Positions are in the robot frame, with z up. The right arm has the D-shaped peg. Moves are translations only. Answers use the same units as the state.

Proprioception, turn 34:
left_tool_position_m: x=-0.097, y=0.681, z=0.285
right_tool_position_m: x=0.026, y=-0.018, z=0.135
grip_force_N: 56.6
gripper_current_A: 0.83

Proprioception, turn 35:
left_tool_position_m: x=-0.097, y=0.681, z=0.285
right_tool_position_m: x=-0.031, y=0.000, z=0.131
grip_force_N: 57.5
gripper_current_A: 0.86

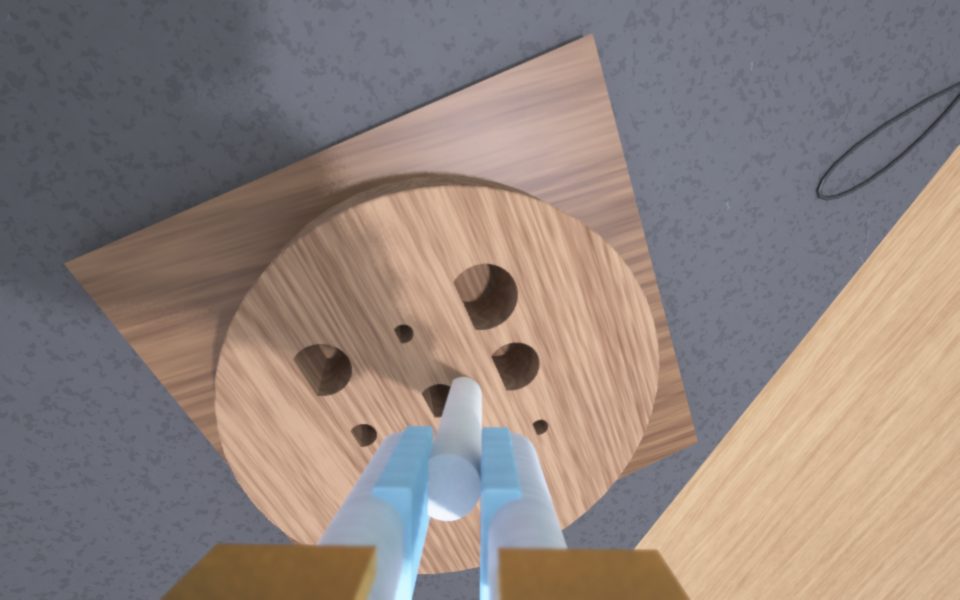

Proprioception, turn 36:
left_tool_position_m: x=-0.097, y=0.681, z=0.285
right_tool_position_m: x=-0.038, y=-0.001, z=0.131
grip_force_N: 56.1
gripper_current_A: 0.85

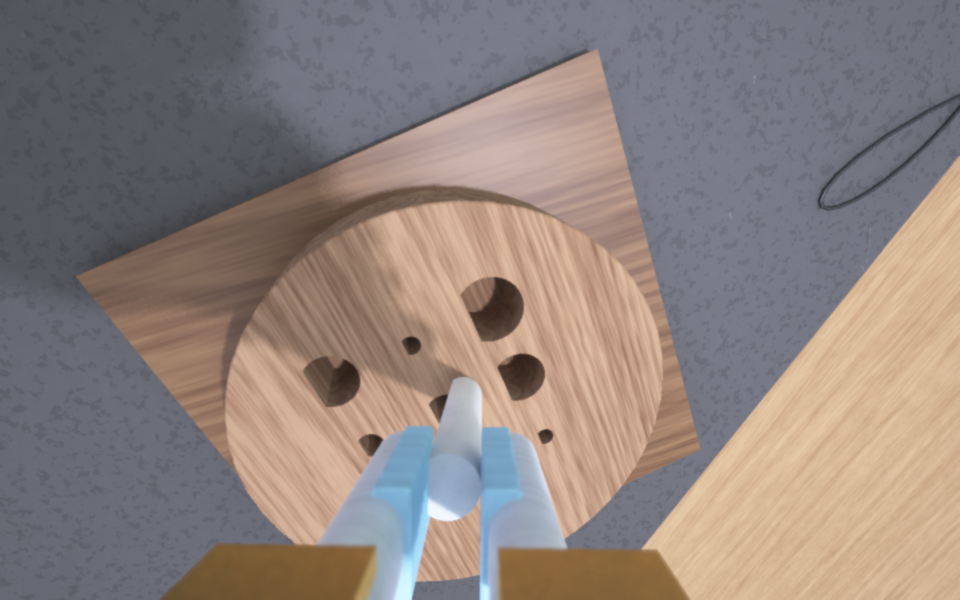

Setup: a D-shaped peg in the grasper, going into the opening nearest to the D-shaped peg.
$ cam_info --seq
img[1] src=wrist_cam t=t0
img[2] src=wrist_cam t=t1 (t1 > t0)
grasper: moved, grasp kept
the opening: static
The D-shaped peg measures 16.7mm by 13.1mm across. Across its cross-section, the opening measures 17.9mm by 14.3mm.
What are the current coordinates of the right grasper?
x=-0.038, y=-0.001, z=0.131
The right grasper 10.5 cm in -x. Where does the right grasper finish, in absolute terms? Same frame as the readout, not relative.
x=-0.143, y=-0.001, z=0.131
